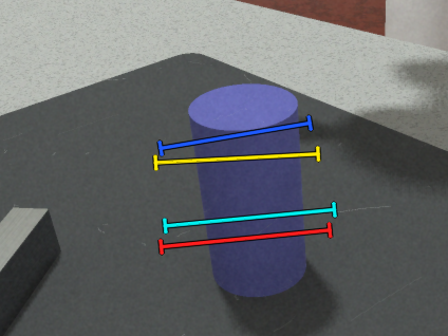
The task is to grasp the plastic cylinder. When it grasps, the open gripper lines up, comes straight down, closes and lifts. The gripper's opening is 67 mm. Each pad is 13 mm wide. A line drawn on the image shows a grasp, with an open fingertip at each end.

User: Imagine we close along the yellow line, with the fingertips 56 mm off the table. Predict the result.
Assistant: It's held firmly, and lifts cleanly.
